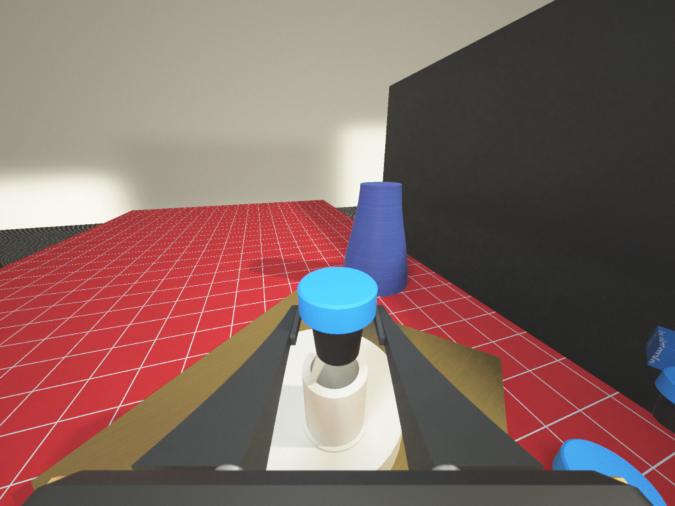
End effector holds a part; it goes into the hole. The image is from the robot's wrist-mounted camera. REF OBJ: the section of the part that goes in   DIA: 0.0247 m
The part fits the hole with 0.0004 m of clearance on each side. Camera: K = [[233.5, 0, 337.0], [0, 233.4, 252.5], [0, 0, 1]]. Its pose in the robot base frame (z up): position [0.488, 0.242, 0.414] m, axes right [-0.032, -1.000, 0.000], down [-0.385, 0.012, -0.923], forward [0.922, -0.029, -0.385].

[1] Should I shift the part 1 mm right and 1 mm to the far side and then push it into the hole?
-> No. That move goes the wrong way. Shift the part 1 mm left and 1 mm to the far side. Then guide it straight in.

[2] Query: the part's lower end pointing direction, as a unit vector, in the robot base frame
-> [-0.01, 0.00, -1.00]

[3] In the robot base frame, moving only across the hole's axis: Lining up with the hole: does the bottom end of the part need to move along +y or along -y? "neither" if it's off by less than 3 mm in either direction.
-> neither

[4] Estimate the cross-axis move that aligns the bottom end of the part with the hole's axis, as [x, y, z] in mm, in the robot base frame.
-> [1.5, 1.4, 0.0]

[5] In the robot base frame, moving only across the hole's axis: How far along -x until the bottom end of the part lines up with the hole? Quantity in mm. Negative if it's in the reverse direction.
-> -1
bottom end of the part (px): [337, 348]
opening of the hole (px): [334, 366]
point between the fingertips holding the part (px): [337, 308]
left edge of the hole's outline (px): [310, 366]
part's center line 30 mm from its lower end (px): [337, 296]
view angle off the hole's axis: 41°
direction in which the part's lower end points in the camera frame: [0.00, 0.92, 0.38]
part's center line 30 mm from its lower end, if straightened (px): [337, 296]
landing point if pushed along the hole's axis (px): [337, 369]
